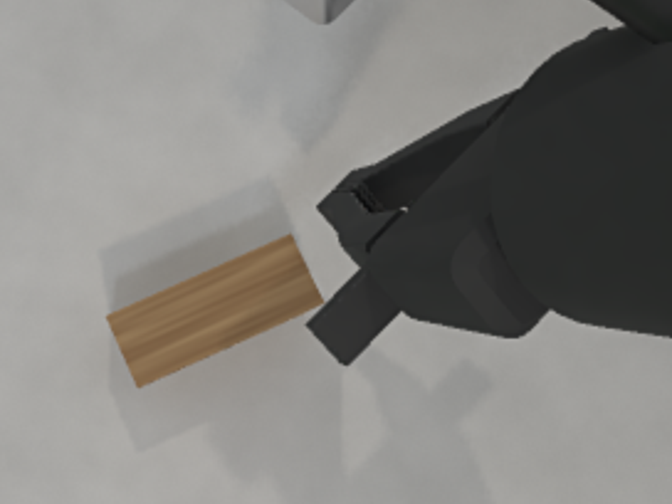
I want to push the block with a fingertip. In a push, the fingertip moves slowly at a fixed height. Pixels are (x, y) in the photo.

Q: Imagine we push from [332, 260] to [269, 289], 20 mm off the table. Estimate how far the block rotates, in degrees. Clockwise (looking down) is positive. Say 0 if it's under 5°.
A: 0
